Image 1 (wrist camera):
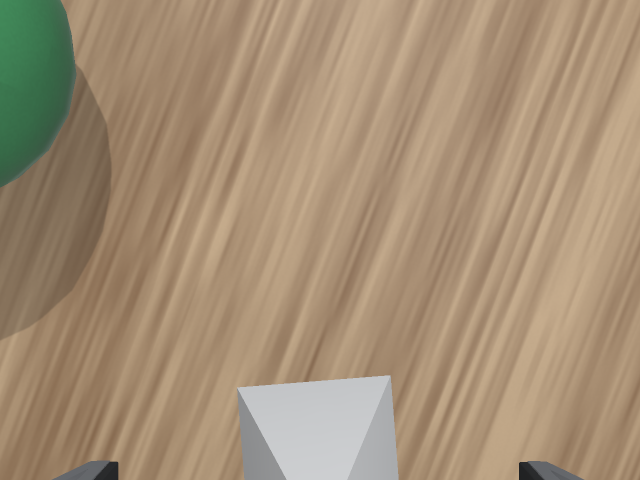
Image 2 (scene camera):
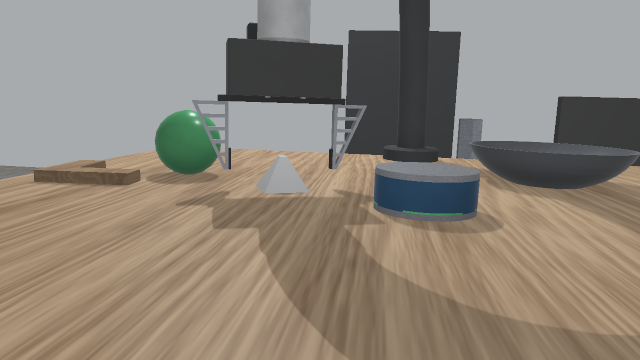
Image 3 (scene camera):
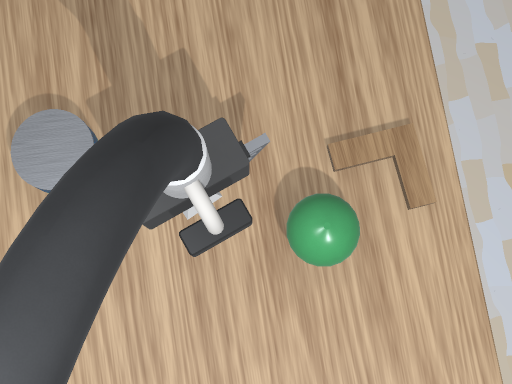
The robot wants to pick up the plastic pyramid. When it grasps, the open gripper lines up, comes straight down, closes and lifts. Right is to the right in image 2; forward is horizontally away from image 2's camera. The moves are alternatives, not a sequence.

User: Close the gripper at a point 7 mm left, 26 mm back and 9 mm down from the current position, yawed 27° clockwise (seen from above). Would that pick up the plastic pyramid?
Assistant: No

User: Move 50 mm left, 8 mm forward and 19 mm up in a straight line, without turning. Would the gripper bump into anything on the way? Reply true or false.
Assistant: false

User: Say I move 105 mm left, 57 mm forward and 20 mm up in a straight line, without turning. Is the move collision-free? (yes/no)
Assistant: yes

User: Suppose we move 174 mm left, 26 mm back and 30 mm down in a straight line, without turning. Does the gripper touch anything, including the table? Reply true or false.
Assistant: true

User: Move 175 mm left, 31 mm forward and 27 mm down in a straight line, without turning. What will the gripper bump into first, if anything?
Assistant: The L-shaped piece

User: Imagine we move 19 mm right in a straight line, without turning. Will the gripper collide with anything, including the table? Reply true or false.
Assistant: false
